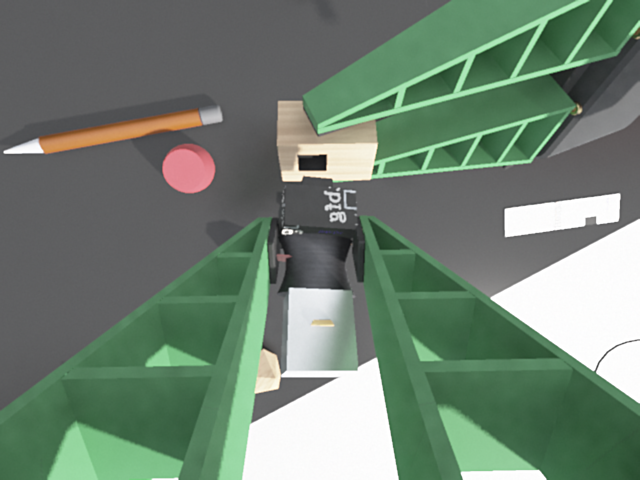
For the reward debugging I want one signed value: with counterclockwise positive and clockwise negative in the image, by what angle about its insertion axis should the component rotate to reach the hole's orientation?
12°
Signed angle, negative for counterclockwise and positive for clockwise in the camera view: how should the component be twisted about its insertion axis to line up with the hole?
-12°
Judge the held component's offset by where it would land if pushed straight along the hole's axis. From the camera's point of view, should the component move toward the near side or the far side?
Toward the far side.
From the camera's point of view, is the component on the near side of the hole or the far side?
The near side.
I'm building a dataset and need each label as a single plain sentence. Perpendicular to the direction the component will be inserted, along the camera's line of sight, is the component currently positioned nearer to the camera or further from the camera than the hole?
It is positioned nearer to the camera.
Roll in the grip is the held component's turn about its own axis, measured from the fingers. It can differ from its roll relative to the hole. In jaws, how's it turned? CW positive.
+12°
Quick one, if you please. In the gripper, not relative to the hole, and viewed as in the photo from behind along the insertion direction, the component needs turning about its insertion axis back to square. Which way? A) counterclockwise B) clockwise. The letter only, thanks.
A
